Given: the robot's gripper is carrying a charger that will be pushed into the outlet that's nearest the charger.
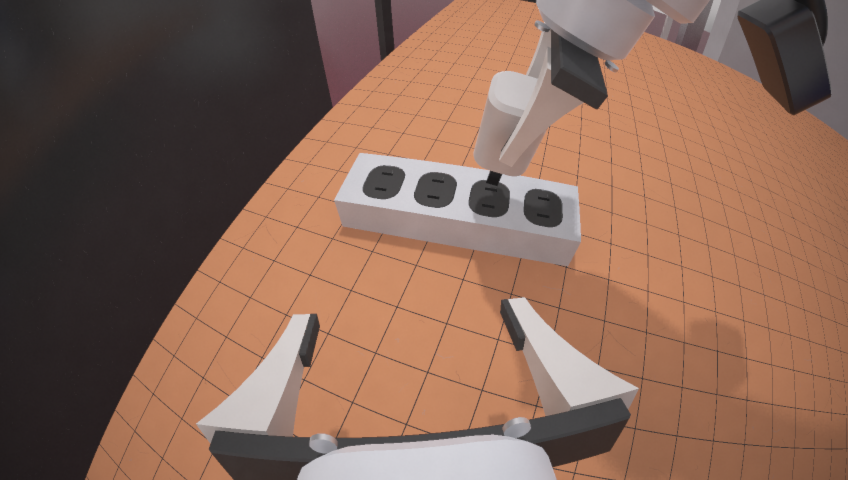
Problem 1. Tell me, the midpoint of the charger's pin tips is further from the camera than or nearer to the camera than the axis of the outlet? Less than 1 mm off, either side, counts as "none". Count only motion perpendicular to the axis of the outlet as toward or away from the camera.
further

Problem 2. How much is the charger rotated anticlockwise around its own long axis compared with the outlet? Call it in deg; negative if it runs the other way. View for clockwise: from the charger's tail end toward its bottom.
-3

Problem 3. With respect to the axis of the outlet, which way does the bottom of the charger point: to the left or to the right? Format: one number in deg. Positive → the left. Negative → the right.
+6

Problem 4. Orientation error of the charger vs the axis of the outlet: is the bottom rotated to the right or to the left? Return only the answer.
left

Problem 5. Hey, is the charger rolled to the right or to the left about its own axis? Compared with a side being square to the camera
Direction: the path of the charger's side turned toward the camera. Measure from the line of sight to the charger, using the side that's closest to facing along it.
right

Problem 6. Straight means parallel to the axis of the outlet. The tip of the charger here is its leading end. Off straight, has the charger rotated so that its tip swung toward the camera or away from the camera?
Away from the camera

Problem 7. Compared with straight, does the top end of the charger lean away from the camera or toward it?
toward
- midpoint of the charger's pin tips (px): (494, 173)
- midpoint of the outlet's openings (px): (489, 197)
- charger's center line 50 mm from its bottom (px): (516, 113)
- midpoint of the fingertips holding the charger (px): (510, 132)
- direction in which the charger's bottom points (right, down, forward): [-0.02, 0.34, 0.94]
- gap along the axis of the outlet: 0.013 m
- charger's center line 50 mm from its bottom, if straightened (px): (505, 91)
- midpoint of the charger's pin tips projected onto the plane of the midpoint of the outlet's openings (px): (491, 190)
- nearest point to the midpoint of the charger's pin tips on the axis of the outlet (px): (492, 180)
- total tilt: 17°
